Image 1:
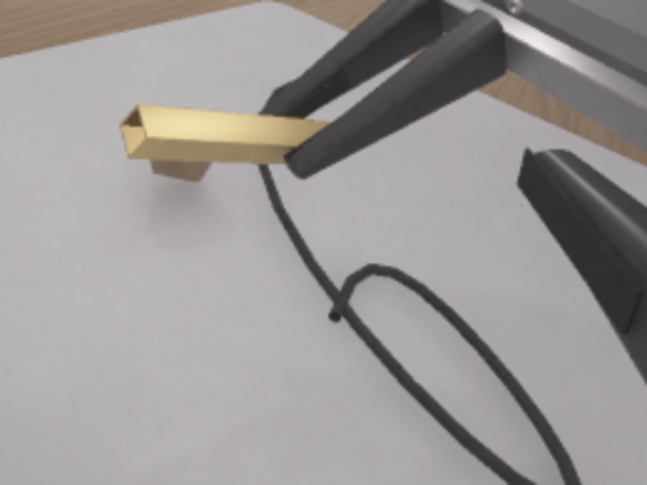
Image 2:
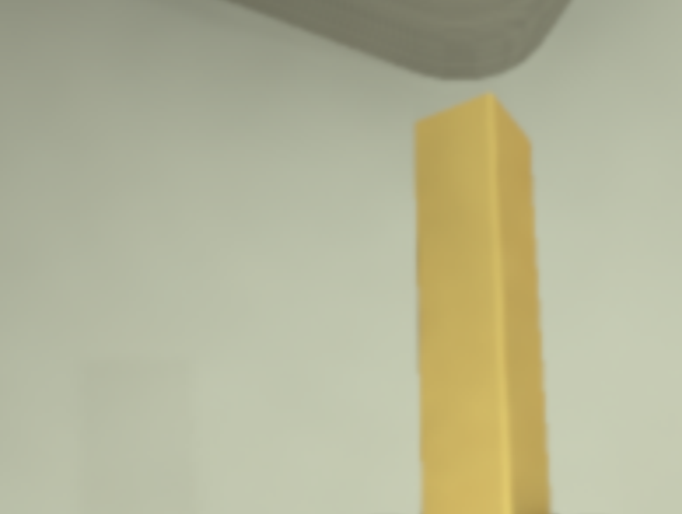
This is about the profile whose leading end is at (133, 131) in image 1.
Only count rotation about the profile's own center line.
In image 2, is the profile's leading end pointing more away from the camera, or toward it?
Away
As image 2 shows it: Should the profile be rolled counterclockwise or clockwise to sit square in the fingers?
Clockwise
